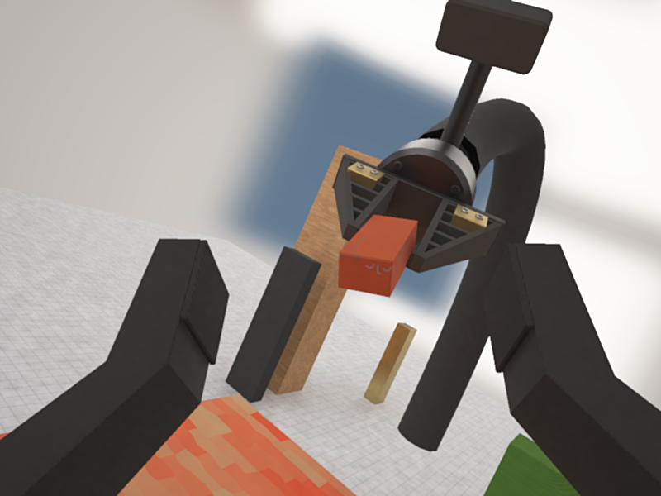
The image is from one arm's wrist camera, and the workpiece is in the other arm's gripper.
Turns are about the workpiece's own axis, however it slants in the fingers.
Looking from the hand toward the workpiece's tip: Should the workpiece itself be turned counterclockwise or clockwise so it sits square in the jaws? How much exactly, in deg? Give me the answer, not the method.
16.4° counterclockwise
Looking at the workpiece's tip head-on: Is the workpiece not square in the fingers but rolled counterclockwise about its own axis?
yes
